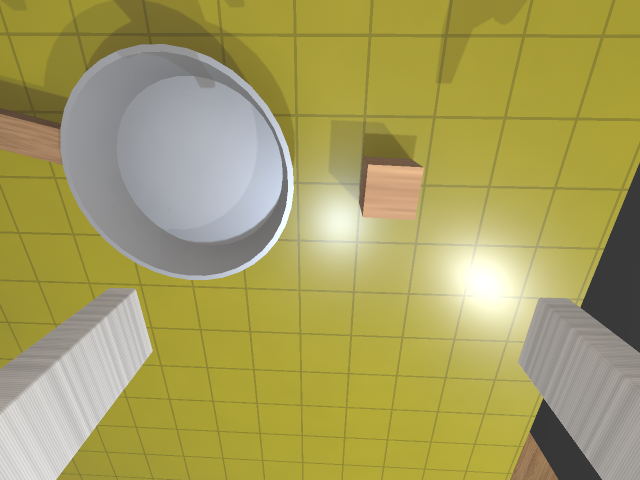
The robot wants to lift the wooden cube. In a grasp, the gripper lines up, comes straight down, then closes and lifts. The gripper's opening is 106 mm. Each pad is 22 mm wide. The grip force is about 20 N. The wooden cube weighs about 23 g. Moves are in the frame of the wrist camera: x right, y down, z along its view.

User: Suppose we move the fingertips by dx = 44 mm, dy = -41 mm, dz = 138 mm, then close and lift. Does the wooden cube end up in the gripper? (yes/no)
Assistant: yes

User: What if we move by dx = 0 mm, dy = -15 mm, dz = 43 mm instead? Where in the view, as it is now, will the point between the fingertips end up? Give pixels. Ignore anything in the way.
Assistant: (327, 262)

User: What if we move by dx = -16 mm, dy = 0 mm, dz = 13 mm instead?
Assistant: (279, 315)
